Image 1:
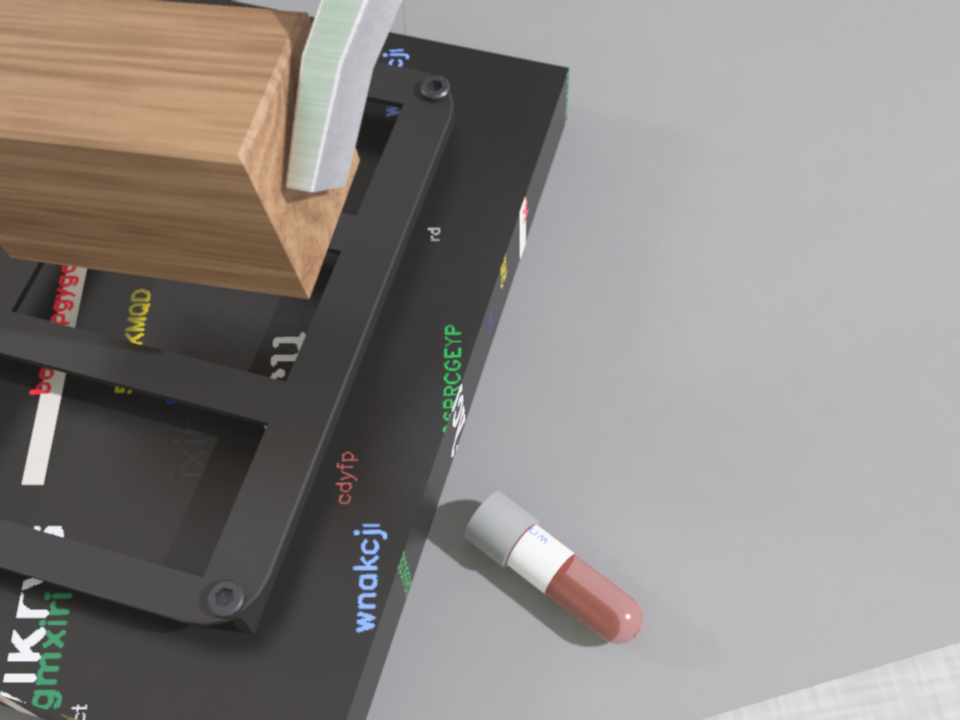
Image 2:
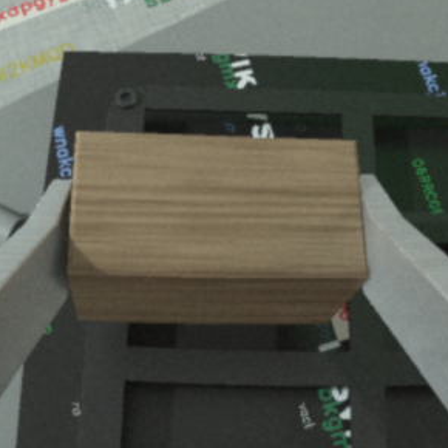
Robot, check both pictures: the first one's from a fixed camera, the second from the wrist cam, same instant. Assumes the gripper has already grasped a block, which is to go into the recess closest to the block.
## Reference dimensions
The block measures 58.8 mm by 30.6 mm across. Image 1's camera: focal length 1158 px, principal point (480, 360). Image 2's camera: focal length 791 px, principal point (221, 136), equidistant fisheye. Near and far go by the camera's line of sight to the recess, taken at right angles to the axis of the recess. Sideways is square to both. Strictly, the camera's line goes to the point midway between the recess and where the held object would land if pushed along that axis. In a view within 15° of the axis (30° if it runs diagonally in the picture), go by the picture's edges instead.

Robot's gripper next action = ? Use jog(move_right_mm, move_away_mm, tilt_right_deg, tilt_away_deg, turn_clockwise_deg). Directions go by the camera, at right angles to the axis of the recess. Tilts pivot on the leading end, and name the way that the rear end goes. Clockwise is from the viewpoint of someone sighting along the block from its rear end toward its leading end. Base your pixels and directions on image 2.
jog(9.4, 0.0, -6, -1, 3)
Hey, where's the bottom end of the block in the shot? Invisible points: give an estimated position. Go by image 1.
(187, 212)
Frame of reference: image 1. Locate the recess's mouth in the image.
(177, 280)
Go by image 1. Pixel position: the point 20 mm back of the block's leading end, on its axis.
(145, 140)
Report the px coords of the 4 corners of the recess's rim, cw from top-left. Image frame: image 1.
(80, 189), (341, 250), (286, 381), (11, 311)
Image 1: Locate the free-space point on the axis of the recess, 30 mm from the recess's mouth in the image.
(135, 191)
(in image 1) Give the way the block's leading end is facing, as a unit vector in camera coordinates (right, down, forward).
[0.14, 0.49, 0.86]
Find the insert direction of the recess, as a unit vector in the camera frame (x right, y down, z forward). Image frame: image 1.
[0.03, 0.48, 0.87]
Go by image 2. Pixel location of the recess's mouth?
(239, 293)
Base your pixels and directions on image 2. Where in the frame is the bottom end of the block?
(203, 263)
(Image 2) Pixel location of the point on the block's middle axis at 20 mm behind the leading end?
(211, 234)
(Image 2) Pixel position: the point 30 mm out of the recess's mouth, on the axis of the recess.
(242, 259)
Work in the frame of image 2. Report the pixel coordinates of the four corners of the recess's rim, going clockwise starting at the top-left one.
(134, 235), (347, 241), (350, 352), (126, 346)
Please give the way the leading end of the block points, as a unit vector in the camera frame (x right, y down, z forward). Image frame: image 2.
[-0.11, 0.46, 0.88]
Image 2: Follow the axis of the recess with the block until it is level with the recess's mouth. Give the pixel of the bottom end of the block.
(205, 293)
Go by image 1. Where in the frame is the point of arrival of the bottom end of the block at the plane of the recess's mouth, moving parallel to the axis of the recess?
(220, 290)
